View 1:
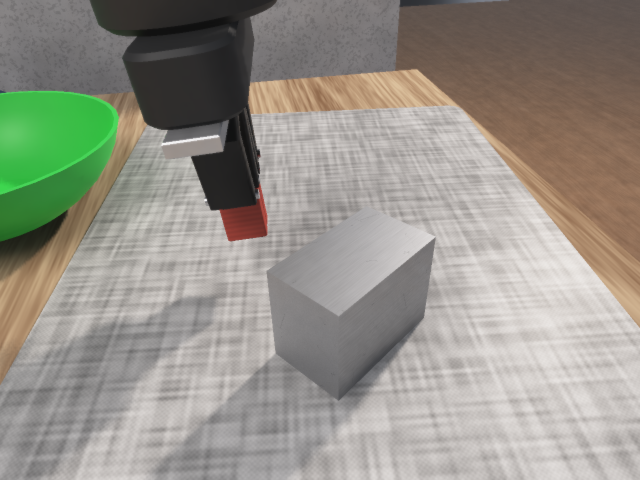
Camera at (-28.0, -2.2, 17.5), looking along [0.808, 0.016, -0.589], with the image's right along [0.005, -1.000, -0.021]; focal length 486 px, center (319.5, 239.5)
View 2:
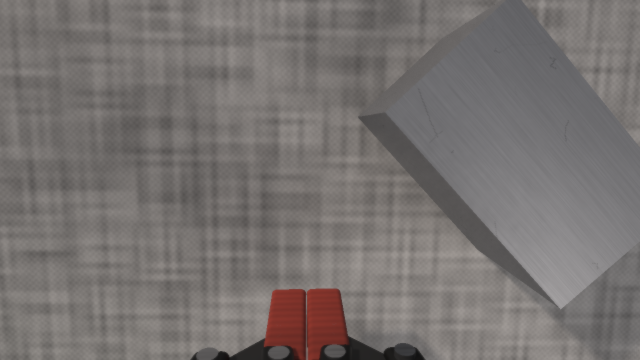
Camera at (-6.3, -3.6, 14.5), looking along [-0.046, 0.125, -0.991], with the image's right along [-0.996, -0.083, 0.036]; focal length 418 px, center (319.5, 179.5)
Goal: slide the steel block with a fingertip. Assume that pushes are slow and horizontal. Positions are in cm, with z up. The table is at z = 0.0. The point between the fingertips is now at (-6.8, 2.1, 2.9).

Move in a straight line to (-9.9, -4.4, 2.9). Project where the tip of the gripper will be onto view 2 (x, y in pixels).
(436, 106)

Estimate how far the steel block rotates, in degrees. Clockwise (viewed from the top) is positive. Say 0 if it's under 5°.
40

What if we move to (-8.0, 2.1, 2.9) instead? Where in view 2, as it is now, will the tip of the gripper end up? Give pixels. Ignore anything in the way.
(346, 322)
